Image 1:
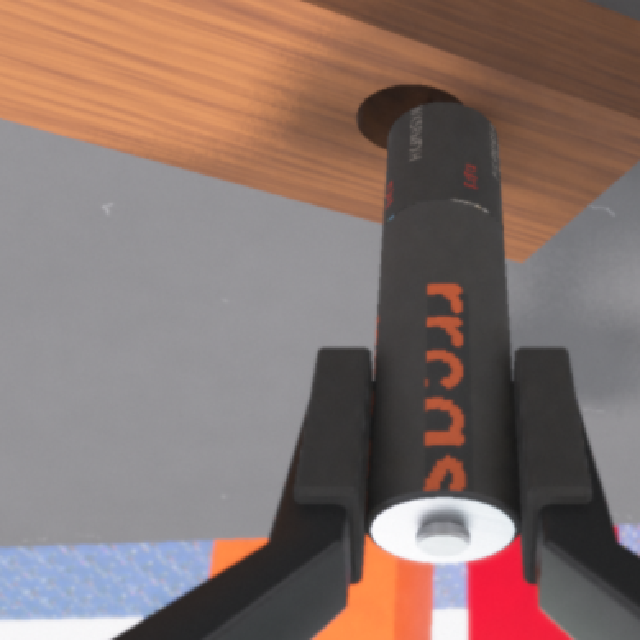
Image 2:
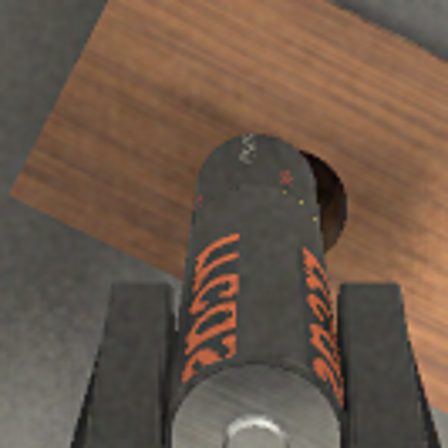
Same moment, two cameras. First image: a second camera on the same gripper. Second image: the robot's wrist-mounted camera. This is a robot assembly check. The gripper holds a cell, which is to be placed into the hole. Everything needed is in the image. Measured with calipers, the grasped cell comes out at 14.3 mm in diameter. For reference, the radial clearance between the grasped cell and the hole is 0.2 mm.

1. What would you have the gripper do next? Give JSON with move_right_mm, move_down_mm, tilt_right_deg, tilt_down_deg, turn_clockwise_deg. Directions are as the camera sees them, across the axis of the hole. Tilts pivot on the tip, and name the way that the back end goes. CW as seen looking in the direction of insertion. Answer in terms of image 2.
{"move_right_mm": 3.9, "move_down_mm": 2.7, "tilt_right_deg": 1, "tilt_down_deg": -8, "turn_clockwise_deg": 0}
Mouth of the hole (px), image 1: [413, 121]
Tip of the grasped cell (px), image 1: [443, 140]
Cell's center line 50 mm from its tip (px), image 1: [443, 531]
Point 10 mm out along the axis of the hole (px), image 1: [410, 185]
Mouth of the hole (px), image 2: [287, 208]
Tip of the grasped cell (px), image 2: [255, 188]
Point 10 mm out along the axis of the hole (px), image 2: [290, 231]
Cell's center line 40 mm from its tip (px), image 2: [255, 369]
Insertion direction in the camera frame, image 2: [-0.01, -0.03, 1.00]
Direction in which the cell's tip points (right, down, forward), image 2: [0.00, -0.18, 0.98]
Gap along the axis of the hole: 1.1 mm
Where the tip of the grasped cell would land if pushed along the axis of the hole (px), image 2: [255, 186]
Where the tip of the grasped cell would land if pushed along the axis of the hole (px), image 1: [443, 133]
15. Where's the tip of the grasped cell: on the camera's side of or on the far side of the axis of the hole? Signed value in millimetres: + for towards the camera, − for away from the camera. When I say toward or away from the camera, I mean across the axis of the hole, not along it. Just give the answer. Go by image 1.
-2.6
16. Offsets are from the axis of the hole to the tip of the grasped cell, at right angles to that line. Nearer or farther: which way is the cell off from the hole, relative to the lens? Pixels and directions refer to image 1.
Farther
